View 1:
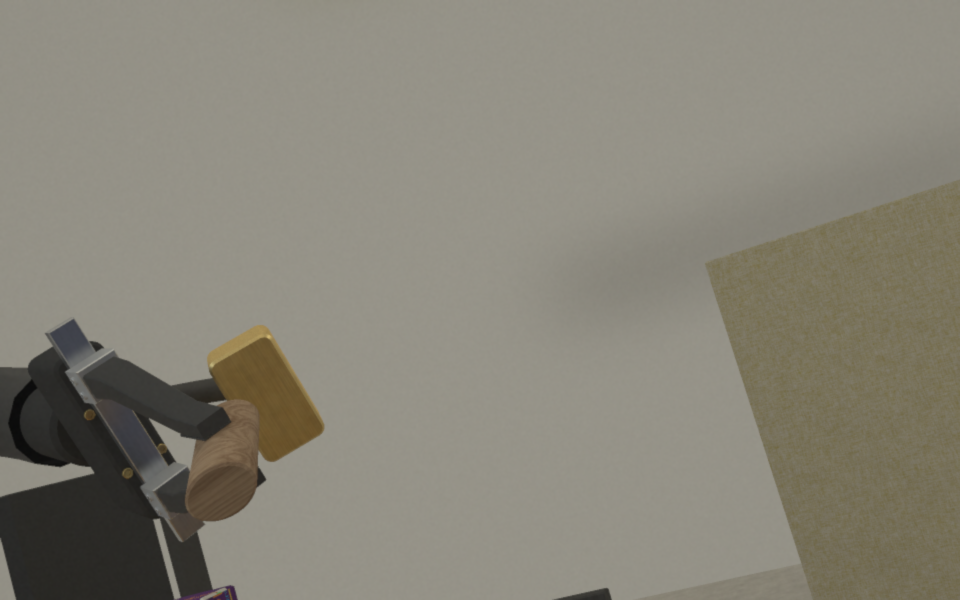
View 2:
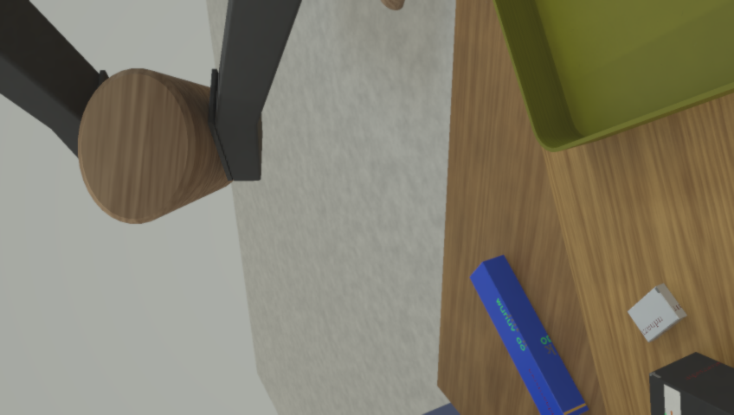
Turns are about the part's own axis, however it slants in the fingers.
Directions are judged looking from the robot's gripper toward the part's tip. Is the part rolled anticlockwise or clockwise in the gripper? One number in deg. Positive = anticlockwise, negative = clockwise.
-7
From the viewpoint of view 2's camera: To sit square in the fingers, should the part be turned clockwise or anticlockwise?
Anticlockwise
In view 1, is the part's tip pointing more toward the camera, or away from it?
Toward
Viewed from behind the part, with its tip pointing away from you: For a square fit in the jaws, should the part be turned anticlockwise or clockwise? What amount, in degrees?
Anticlockwise, 7°
